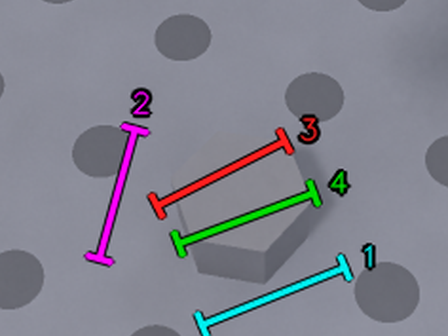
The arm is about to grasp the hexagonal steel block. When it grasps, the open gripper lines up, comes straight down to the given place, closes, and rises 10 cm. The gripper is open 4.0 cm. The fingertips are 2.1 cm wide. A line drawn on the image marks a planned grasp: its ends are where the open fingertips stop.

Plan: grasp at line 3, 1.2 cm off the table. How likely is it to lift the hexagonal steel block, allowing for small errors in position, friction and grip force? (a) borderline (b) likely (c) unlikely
b
